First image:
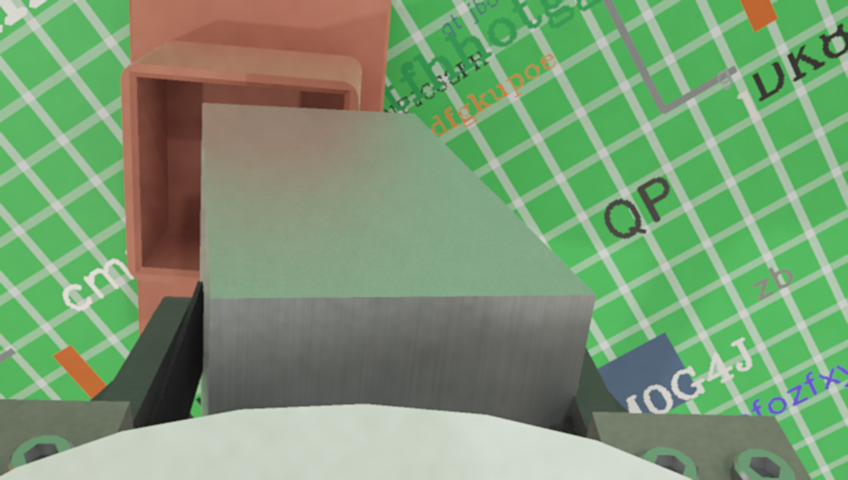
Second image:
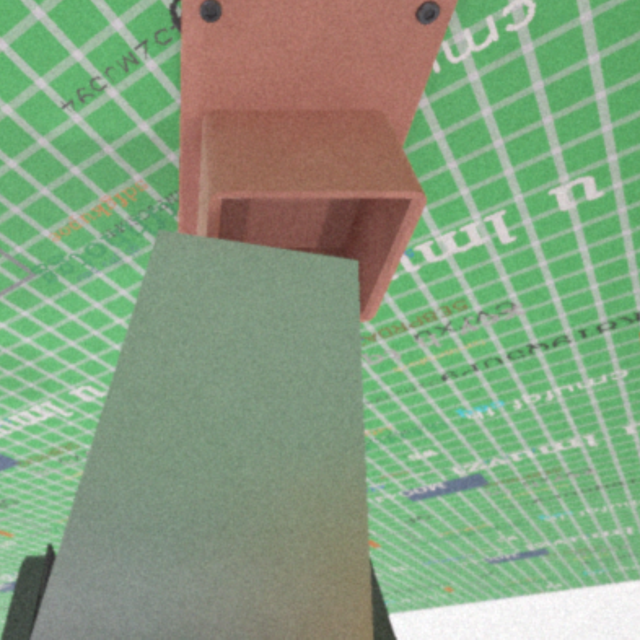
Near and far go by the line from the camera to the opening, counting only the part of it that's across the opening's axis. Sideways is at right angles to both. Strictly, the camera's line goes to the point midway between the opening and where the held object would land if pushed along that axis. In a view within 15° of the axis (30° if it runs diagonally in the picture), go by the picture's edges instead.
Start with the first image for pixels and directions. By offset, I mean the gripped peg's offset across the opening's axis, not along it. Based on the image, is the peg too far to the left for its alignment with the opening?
No
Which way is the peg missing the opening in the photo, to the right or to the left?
It's missing it to the right.
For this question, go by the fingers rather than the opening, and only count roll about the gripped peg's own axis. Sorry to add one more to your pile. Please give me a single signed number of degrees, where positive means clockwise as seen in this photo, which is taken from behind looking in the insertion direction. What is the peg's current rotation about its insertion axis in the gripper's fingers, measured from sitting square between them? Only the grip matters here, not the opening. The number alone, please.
3
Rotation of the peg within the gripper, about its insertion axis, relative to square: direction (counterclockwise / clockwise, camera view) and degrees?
clockwise, 3°
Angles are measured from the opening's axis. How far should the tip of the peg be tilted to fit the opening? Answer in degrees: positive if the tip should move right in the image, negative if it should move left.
+11°
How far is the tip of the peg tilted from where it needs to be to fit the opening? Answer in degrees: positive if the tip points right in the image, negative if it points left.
-11°
